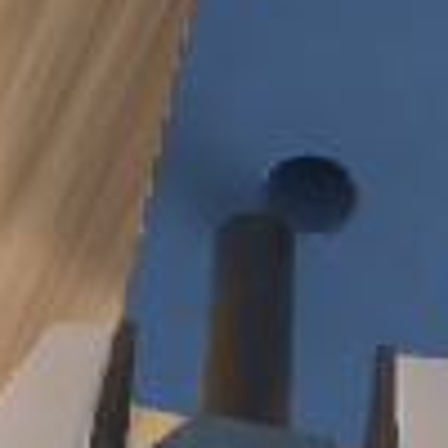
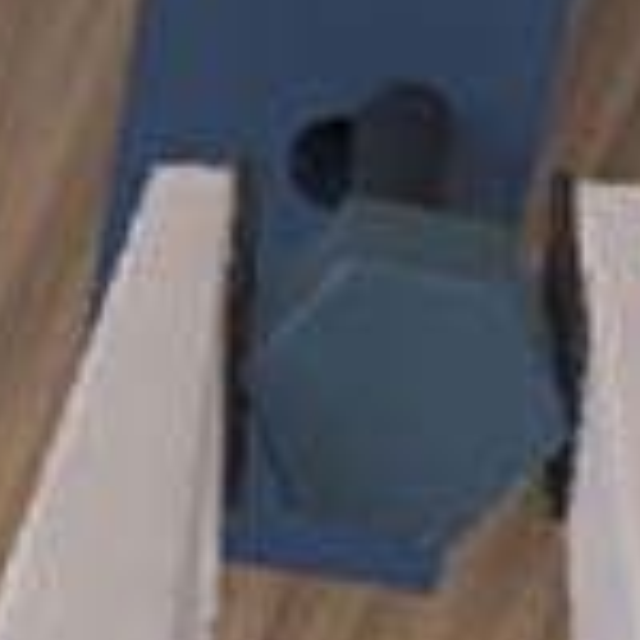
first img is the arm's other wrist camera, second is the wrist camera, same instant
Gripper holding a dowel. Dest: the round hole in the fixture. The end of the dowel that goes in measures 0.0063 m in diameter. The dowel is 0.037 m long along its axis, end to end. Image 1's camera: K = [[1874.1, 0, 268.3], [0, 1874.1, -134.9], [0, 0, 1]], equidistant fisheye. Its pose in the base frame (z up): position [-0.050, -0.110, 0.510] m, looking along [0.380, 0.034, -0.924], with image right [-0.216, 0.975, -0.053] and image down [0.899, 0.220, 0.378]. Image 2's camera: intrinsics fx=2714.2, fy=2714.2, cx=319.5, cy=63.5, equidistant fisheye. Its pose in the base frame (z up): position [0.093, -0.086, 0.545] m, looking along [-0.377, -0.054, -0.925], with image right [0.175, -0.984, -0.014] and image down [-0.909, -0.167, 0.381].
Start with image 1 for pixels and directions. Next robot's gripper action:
Move the dowel 4 mm right and 3 mm towards the camera. Then push it straight in.
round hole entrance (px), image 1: (309, 197)
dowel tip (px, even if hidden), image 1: (254, 243)
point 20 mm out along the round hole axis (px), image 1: (298, 360)
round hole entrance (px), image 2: (345, 167)
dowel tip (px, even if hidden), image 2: (408, 127)
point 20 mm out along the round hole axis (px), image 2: (343, 317)
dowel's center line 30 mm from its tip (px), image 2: (404, 348)
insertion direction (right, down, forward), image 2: [0.01, -0.38, 0.92]
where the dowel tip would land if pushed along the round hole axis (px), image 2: (408, 117)
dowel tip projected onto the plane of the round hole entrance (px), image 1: (255, 232)
